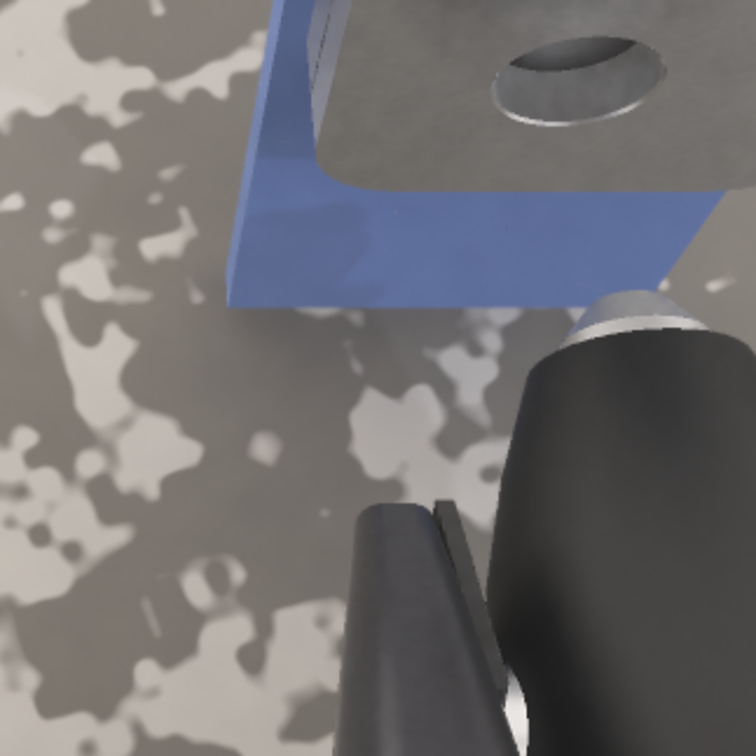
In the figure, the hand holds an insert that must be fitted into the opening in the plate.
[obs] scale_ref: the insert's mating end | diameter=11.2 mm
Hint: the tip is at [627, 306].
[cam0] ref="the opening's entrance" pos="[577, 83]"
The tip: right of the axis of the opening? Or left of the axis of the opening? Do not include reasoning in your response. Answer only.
Right
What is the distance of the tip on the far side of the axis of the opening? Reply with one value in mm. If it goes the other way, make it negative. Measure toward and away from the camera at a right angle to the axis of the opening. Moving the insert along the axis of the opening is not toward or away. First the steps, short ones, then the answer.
Tip at [627, 306], opening at [577, 83]
Gap along the axis ≈ 11.8 mm
Pushed straight in, it lands at [603, 170]
Its miss has a component of 90.4 px away from the camera
Scale that way ≈ 6.27 px/mm
Offset = 90.4 / 6.27 = 14.4 mm
Answer: 14.4
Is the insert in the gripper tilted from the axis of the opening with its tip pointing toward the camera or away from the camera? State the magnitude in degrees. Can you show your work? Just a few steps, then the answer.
Tip at [627, 306]
30 mm back along its center line: [699, 713]
If it were straight, that would be at [699, 713]
The difference has a component of 0.0 px away from the camera
At about 2.84 px/mm, that's 0.0 / 2.84 = 0.0 mm
Its rear end leans asin(0.0 / 30) = 0° that way
Answer: 0°
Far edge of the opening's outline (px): [584, 122]
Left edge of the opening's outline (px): [494, 97]
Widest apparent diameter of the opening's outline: 170 px
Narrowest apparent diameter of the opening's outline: 82 px
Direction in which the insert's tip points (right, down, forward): [0.00, -0.87, 0.50]
